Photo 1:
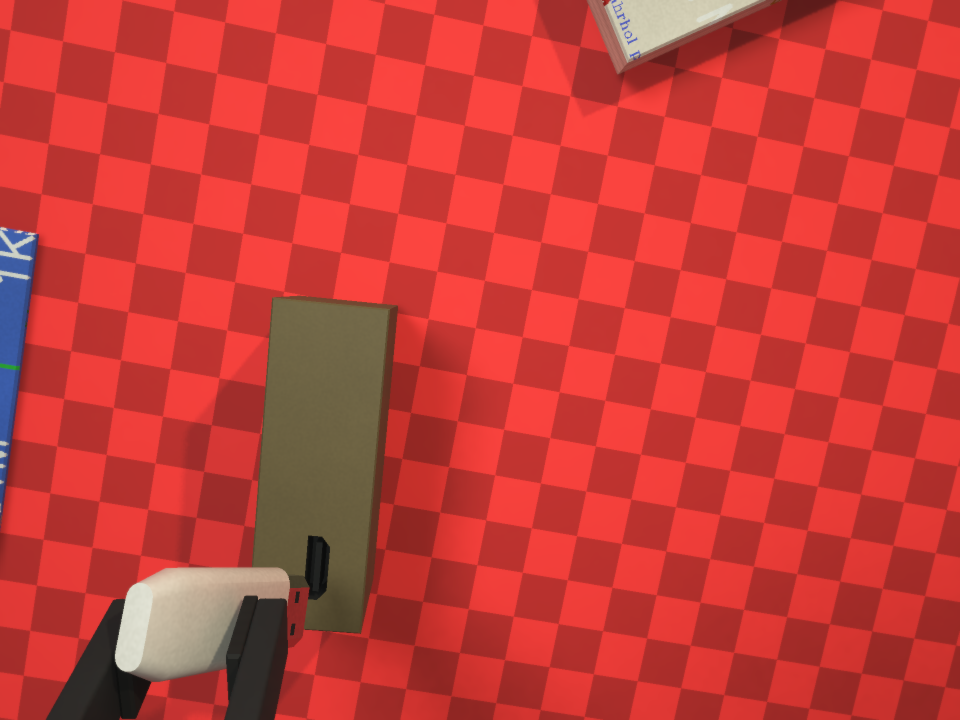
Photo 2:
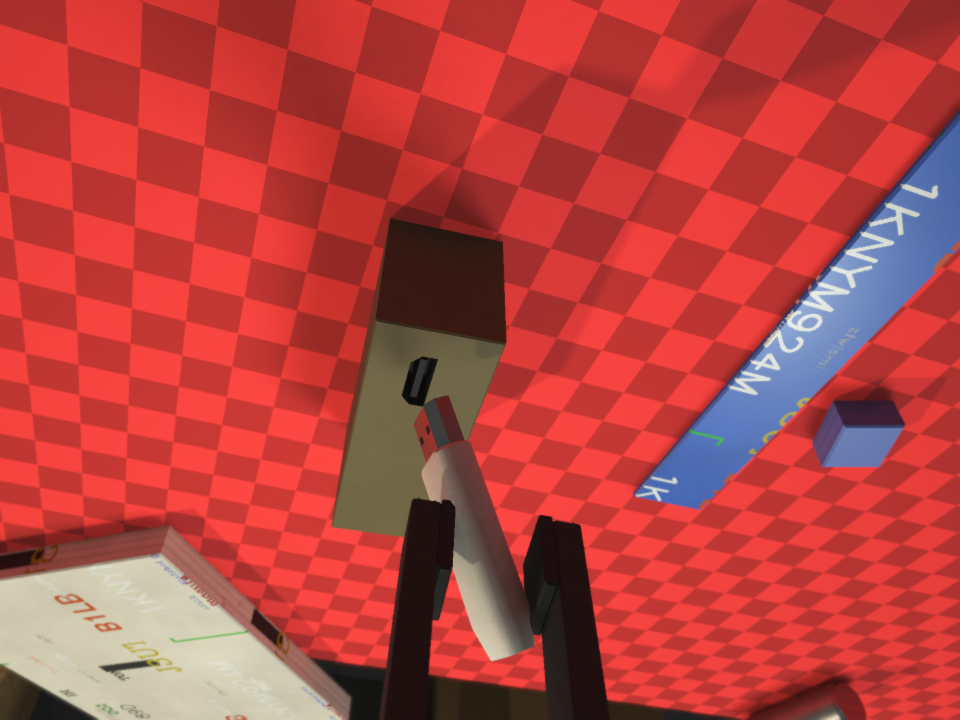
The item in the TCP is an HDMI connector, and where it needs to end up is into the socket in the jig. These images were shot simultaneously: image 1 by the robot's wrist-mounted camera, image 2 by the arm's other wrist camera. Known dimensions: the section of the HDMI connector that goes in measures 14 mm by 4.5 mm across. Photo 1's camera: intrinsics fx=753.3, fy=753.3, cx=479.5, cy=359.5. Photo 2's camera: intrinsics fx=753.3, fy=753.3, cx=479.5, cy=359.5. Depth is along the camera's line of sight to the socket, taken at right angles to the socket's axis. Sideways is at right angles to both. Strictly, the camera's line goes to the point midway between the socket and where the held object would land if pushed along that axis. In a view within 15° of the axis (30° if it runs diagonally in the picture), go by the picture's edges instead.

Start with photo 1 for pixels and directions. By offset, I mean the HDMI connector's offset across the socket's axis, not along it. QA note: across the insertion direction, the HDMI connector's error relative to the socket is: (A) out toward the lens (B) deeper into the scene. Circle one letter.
B
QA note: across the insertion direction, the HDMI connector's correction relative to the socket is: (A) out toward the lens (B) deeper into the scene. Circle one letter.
A
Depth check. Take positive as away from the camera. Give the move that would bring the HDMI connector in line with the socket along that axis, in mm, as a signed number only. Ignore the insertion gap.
-5.1
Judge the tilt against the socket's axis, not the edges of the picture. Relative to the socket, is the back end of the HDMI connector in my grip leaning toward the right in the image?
No
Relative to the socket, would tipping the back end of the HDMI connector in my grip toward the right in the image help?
Yes
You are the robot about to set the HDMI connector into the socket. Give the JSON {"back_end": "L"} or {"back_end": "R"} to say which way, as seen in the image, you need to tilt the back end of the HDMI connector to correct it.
{"back_end": "R"}
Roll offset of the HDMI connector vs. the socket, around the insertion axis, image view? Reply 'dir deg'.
ccw 3
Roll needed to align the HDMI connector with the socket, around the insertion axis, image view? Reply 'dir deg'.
cw 3
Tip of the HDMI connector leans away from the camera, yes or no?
Yes
